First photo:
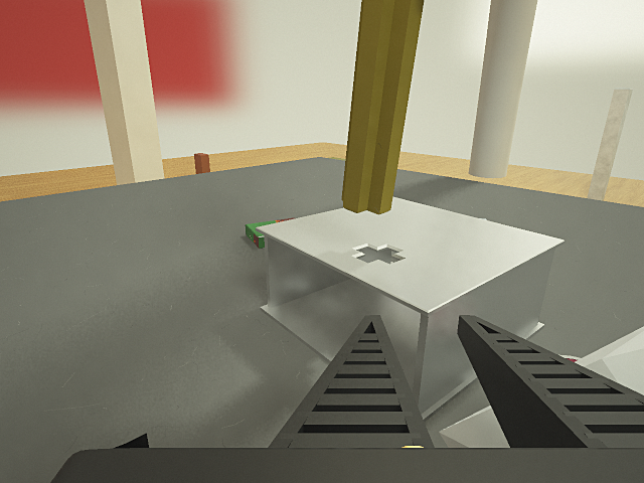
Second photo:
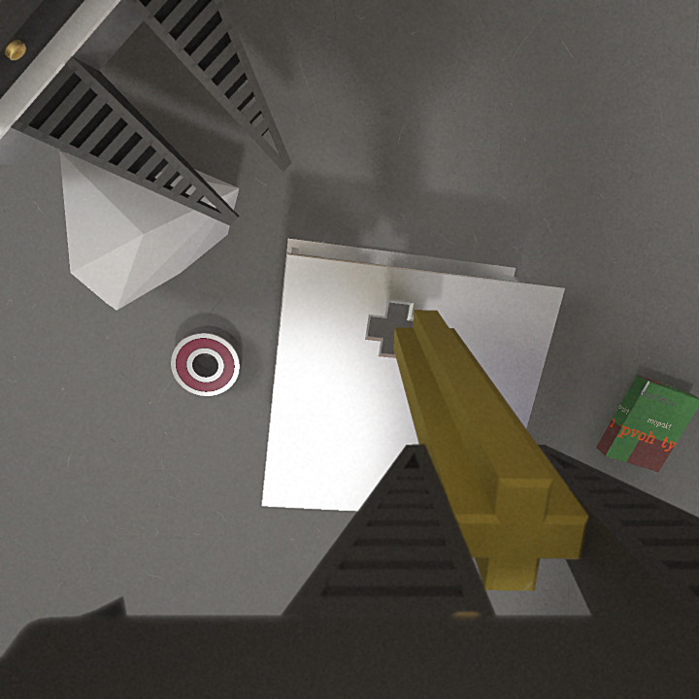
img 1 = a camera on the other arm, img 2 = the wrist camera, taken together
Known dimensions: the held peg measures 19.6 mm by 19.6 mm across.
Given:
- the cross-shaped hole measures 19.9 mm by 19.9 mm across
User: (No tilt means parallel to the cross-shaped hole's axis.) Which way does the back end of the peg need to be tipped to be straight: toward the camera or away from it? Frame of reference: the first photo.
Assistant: The back end needs to be tipped away from the camera.
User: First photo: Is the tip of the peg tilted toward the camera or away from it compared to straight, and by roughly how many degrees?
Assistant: Away from the camera, 4°
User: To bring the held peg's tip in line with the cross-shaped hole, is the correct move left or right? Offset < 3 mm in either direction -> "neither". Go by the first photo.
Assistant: right
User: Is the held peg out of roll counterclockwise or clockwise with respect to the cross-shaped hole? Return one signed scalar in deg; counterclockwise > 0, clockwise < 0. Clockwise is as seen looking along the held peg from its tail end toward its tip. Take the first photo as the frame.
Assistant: +7
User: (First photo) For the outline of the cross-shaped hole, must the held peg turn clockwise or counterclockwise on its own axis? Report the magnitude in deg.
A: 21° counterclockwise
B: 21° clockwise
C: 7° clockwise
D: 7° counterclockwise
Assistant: C
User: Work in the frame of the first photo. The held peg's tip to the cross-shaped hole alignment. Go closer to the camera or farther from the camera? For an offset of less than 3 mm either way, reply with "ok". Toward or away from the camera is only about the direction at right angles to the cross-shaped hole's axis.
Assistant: ok
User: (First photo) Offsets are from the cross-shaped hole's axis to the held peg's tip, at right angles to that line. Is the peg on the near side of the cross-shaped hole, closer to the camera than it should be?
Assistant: No
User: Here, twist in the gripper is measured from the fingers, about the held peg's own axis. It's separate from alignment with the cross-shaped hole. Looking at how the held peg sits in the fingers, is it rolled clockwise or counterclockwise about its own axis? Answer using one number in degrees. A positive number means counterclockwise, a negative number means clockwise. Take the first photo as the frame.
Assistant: -1
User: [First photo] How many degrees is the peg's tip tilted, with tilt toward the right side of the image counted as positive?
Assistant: -4°
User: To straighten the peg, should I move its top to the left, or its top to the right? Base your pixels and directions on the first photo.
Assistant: Top to the left
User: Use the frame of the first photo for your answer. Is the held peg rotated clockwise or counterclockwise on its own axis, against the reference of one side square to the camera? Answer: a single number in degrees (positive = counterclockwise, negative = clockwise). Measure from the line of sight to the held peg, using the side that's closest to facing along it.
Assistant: -36
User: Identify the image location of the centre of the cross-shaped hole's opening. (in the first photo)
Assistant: x=378, y=253
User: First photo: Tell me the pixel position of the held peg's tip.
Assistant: x=365, y=206
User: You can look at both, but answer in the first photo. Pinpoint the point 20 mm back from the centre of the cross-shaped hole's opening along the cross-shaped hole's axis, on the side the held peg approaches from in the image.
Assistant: x=380, y=207
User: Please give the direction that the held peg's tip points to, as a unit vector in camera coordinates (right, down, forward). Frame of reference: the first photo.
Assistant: [-0.08, 0.90, 0.42]
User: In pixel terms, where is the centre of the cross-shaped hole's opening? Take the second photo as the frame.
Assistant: x=395, y=330
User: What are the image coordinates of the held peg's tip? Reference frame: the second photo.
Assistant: x=423, y=337
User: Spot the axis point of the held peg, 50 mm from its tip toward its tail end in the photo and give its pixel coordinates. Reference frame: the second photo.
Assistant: x=452, y=398
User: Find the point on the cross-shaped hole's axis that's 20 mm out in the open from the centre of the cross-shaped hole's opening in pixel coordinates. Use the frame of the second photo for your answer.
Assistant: x=406, y=347
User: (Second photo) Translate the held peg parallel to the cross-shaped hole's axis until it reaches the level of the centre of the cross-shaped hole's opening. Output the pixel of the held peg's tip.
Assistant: x=410, y=322
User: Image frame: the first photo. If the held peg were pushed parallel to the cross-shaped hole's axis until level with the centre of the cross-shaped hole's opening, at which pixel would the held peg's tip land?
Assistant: x=363, y=251
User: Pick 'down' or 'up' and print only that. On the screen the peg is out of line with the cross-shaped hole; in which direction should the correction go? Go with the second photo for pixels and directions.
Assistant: down
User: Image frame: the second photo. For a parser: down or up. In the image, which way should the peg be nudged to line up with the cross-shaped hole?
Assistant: down
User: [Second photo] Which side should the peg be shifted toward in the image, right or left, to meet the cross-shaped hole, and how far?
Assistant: Left, 6 mm
